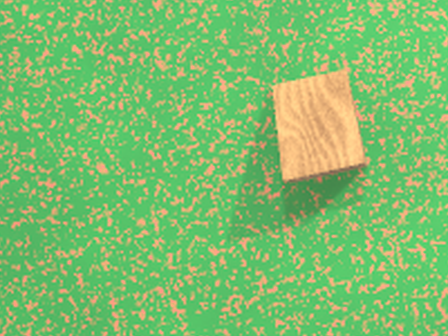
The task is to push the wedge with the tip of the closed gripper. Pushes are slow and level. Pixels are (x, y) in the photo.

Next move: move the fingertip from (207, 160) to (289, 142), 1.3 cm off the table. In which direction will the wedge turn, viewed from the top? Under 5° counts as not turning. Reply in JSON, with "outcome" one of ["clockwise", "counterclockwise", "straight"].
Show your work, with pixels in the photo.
In the photo, it goes mostly right.
The center of mass is at (320, 136).
The push's line passes through the center of mass.
Pushing right, through the center of mass, slides it with almost no turn.
Answer: {"outcome": "straight"}
